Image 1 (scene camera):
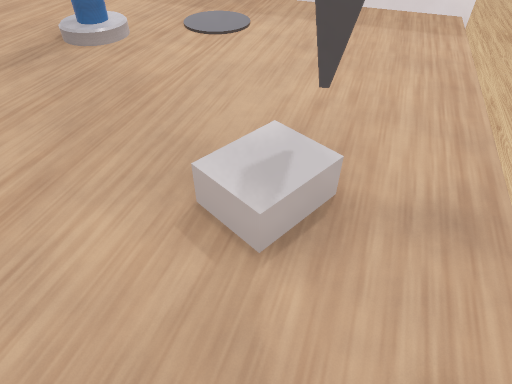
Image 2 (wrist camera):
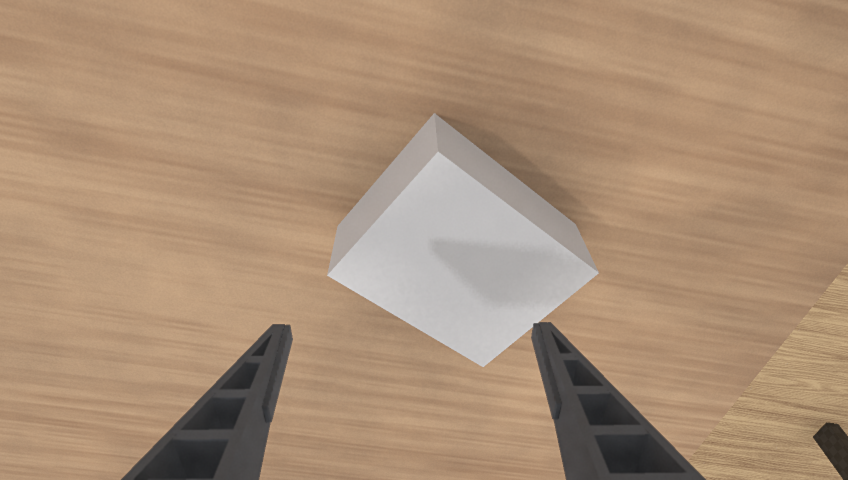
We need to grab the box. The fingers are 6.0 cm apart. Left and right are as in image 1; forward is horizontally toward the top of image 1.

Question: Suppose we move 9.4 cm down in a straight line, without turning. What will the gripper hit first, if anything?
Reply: The box
